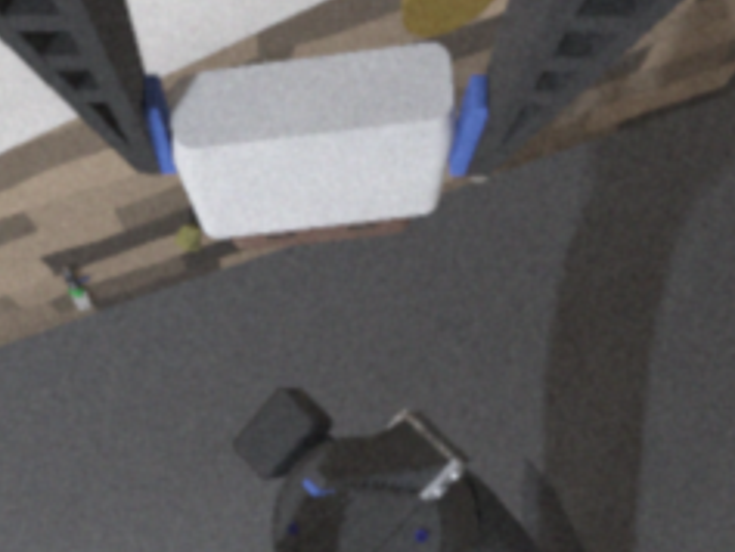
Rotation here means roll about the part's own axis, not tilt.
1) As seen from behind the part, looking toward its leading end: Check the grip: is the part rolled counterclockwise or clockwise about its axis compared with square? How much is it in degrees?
Counterclockwise, 6°

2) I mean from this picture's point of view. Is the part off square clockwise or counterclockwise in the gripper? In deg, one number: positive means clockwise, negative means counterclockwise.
-6

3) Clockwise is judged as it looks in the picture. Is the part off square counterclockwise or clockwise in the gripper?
Counterclockwise

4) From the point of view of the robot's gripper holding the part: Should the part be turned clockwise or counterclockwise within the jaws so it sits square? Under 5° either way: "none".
Clockwise
